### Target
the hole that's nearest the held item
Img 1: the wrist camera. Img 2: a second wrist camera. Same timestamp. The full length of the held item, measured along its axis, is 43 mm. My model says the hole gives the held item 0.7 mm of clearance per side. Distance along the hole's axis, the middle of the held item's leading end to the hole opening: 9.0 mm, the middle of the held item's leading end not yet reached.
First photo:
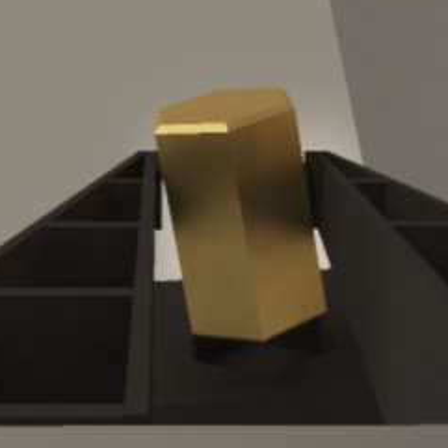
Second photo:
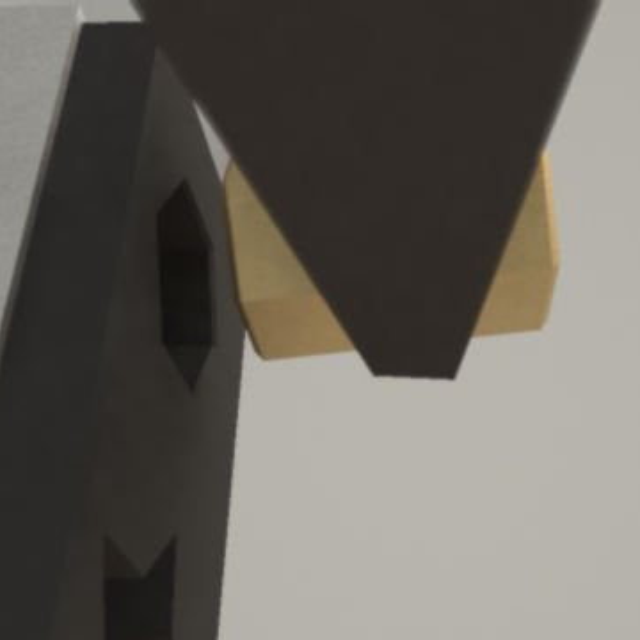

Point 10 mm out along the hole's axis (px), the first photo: [257, 292]

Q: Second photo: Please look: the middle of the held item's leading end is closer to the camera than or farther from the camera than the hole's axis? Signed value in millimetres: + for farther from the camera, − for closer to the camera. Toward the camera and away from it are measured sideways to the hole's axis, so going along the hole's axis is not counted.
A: -4.5
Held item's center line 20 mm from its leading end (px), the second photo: [380, 242]
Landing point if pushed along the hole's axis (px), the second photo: [179, 258]
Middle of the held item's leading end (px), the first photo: [256, 310]
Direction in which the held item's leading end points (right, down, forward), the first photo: [0.18, 0.95, 0.25]
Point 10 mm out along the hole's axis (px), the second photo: [257, 288]
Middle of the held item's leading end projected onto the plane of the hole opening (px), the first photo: [258, 351]
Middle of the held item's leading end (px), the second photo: [242, 256]

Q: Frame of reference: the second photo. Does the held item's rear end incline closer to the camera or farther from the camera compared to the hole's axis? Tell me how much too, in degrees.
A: 3° farther

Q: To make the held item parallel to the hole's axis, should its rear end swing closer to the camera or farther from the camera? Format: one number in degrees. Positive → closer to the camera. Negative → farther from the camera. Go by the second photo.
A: 3
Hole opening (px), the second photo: [191, 289]

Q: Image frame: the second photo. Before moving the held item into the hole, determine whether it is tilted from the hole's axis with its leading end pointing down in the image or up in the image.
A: Down
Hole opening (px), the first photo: [260, 336]
